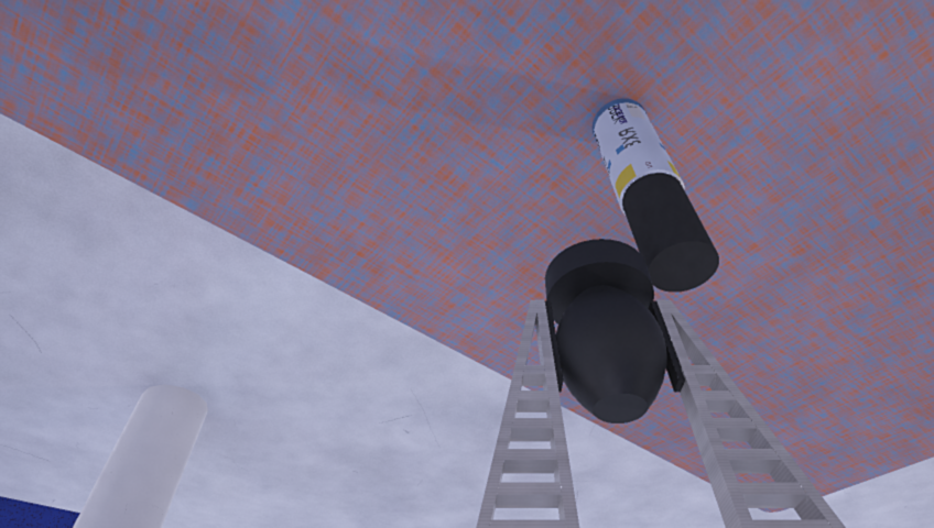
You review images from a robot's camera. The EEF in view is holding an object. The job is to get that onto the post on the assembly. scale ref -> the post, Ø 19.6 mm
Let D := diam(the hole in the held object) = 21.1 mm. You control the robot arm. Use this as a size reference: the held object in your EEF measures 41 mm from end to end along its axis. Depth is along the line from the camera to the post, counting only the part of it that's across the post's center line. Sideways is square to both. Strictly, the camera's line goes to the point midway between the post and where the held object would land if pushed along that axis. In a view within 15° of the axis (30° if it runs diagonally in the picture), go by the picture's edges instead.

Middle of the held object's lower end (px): x=595, y=277
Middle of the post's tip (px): x=683, y=267
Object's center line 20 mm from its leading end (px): x=606, y=333
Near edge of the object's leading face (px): x=580, y=241
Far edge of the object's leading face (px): x=608, y=308
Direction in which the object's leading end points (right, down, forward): [0.05, -0.67, 0.74]
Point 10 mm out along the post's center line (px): x=694, y=292
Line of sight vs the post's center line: 47°
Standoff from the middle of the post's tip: 7.1 mm
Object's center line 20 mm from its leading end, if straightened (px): x=610, y=333
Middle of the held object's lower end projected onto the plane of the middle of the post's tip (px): x=590, y=259
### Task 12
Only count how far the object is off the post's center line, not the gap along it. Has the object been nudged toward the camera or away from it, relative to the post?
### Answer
Toward it
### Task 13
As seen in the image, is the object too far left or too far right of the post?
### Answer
Too far left
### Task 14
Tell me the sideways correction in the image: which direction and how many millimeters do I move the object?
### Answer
Right, 22.7 mm
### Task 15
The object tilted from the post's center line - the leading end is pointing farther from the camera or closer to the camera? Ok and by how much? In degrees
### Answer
1° farther
